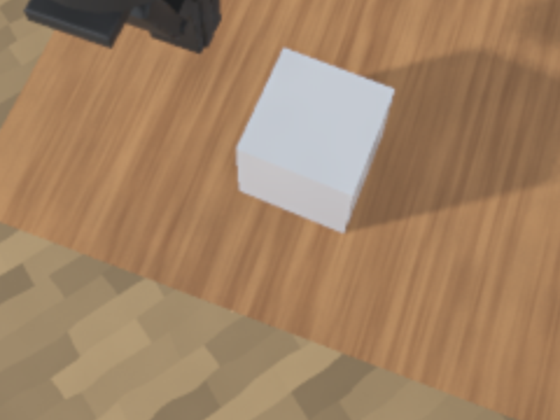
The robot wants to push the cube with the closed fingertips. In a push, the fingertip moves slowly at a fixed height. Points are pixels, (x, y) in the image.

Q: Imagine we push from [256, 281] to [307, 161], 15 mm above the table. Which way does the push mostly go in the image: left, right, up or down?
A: up

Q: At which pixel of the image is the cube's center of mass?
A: [314, 141]

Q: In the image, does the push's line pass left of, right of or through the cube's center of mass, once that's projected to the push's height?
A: Through it

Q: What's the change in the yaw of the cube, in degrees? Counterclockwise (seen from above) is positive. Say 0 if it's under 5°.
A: 0
